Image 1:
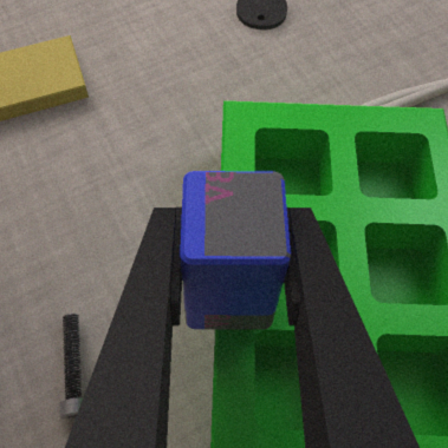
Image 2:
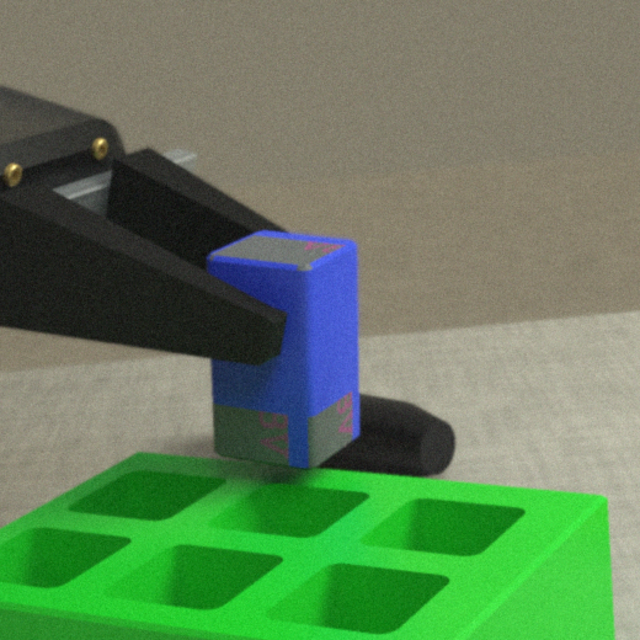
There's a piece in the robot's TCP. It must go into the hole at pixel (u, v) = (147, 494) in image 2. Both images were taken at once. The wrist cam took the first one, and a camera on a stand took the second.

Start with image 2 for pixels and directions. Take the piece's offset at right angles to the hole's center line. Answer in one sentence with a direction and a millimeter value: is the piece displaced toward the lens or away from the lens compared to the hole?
It is displaced 4 mm away from the lens.
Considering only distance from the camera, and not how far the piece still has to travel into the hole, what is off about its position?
It is too far from the camera
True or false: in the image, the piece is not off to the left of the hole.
True
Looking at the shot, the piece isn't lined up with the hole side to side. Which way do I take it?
Left
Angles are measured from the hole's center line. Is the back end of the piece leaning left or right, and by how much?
Right, 4°
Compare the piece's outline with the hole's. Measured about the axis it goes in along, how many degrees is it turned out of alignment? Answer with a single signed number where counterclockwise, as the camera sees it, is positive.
+2 degrees
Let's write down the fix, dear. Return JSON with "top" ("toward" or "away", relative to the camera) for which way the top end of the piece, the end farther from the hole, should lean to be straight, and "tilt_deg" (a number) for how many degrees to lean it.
{"top": "away", "tilt_deg": 3}
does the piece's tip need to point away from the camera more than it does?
no
